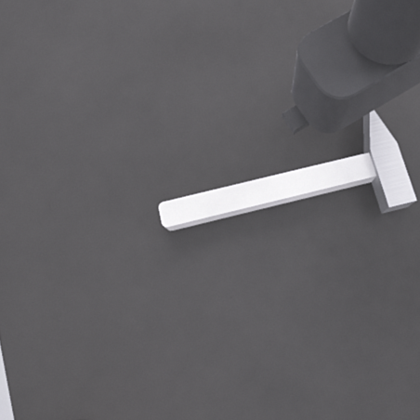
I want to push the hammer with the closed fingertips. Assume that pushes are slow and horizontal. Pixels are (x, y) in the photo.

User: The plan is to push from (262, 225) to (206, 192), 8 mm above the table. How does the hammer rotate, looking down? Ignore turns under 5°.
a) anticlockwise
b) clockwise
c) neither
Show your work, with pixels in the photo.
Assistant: In the photo, it goes mostly left.
The center of mass is at (371, 169).
The push's line passes below the center of mass.
Pushing left, below the center of mass, turns it clockwise.
Answer: b
